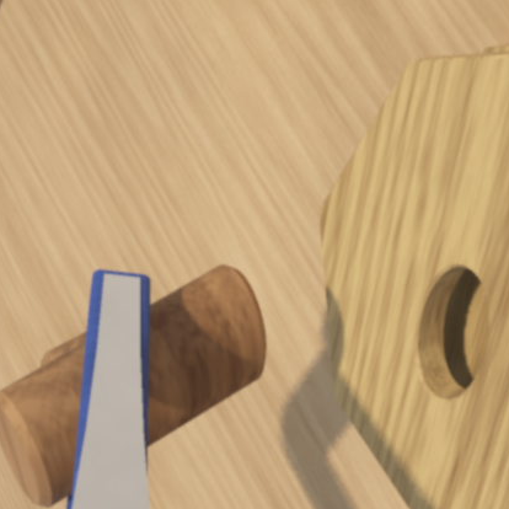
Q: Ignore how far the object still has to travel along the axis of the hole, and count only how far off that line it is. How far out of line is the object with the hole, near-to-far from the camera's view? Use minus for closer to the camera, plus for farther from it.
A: +12.6 mm

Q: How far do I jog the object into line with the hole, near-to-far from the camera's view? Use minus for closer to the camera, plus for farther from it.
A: -12.6 mm

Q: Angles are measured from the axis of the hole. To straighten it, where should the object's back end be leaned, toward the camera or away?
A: It should be leaned toward the camera.

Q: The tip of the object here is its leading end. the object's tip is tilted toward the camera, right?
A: yes

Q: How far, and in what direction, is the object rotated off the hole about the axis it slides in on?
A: 3 degrees clockwise

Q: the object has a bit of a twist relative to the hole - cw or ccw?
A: cw

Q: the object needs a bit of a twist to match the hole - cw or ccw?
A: ccw

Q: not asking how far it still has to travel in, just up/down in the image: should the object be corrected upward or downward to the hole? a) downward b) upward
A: a

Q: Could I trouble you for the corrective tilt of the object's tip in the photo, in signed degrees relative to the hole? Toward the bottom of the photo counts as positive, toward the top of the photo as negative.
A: +13°
